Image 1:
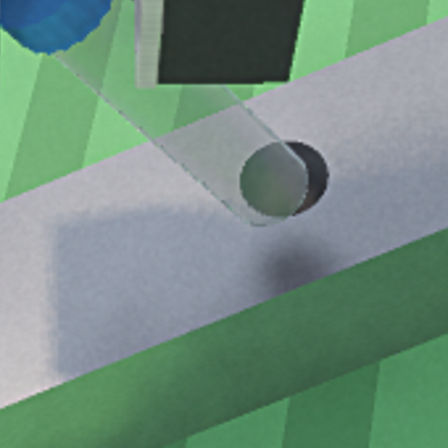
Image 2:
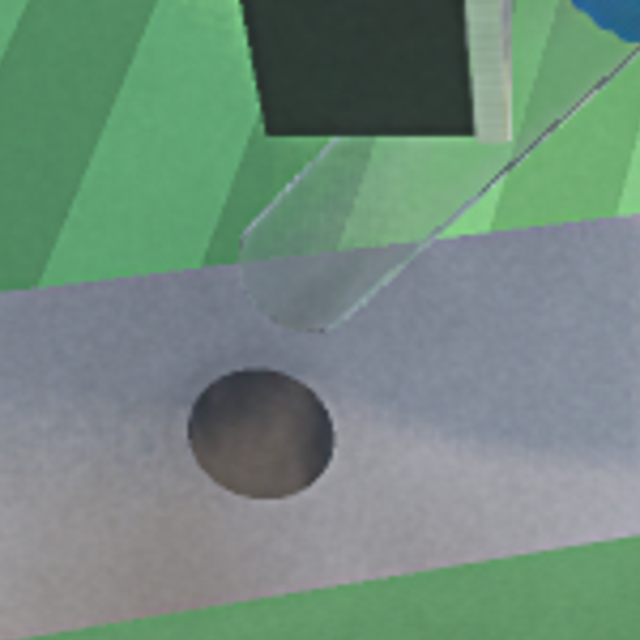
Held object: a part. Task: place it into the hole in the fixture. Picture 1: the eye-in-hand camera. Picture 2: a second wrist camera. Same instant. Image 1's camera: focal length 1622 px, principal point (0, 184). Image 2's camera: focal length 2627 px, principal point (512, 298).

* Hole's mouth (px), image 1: (283, 178)
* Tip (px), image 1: (272, 191)
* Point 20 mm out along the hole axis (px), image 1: (259, 97)
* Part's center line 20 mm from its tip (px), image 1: (193, 118)
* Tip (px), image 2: (293, 276)
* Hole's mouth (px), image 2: (261, 433)
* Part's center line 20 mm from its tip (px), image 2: (418, 156)
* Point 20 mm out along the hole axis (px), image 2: (300, 309)
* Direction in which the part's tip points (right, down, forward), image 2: [-0.53, 0.44, 0.73]
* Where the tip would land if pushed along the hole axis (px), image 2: (272, 345)
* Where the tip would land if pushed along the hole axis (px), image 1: (285, 233)
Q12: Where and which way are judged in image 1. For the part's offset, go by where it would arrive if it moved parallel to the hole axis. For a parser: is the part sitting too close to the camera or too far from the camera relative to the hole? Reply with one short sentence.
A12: It is too close to the camera.
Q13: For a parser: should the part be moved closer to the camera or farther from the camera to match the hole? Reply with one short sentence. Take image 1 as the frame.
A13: It should be moved farther from the camera.
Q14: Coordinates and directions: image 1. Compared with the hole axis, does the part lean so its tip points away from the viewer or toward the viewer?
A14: Toward
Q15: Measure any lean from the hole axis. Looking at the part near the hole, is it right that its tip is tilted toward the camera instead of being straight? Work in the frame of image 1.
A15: Yes
